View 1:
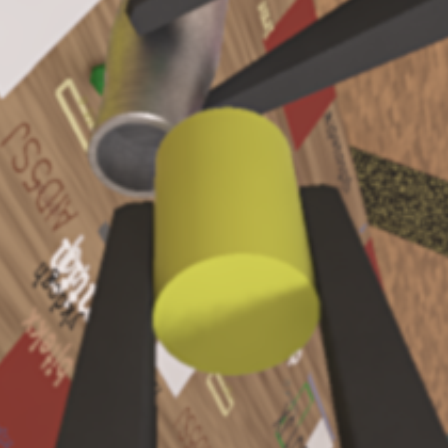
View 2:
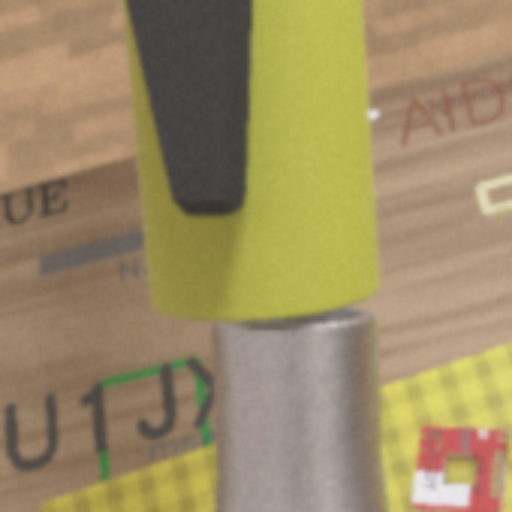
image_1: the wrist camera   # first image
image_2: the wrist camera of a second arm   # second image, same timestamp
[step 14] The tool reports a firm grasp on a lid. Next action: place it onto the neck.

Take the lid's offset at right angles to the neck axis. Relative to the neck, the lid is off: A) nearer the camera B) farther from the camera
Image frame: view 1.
A
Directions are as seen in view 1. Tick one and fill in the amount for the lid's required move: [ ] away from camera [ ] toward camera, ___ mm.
Away from camera, 4.5 mm
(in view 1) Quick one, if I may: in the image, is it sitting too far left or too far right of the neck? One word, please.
right
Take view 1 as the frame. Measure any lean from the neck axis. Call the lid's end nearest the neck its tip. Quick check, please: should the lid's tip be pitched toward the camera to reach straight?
Yes
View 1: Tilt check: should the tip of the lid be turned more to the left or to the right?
right
